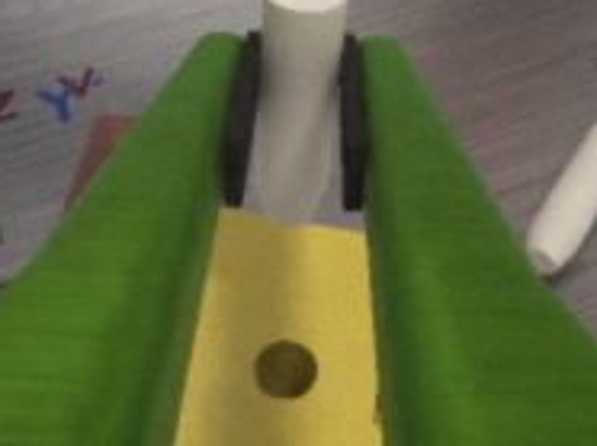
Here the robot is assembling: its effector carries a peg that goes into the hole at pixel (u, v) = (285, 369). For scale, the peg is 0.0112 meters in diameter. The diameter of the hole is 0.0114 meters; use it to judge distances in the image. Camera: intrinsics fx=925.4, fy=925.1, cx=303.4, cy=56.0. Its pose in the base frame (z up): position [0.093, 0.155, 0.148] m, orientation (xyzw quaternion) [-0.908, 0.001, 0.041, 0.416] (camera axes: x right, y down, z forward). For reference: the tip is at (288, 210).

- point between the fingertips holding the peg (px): (300, 59)
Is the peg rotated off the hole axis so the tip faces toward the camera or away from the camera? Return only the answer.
toward
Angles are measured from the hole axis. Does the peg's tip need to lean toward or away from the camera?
It needs to lean away from the camera.
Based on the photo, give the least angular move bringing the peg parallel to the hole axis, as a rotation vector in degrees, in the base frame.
[5, -2, -1]
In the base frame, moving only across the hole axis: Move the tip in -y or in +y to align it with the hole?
-y
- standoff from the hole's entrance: 32.7 mm
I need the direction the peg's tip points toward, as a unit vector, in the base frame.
[-0.14, -0.08, -0.99]
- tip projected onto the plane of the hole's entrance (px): (287, 324)
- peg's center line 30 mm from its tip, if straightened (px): (290, 72)
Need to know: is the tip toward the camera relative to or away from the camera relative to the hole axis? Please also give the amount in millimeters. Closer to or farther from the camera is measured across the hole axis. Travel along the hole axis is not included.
away, 9.0 mm
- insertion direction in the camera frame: [-0.02, 0.74, 0.67]
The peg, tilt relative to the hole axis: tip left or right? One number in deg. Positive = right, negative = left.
-2.7
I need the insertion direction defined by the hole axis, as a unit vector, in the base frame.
[-0.09, 0.02, -1.00]
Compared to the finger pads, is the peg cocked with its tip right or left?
left
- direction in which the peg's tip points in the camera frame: [-0.06, 0.80, 0.59]
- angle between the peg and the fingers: 74.6°
